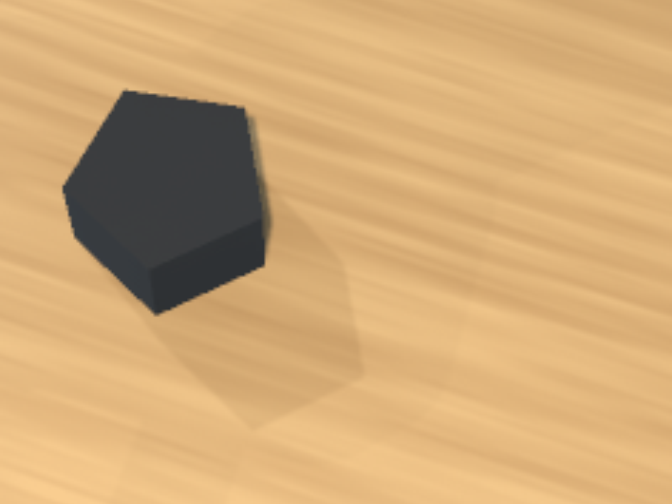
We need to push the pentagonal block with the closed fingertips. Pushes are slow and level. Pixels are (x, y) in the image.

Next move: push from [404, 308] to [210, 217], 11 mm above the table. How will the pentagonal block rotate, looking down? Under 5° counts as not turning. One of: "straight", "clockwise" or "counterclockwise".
straight

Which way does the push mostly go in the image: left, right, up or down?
left
